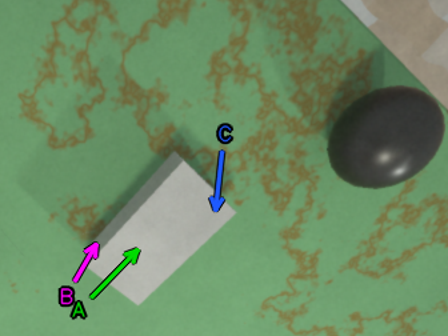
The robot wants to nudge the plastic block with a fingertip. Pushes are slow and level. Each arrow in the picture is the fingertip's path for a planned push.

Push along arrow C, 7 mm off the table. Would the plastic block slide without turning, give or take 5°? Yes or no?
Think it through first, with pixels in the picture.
The push goes from [222, 152] to [215, 209].
In the picture, it goes mostly down.
The center of mass is at [155, 232]. Projected to the push's height, it's at [153, 228].
The push's line passes right of the center of mass.
Pushing down, right of the center of mass, turns it clockwise.
Answer: No
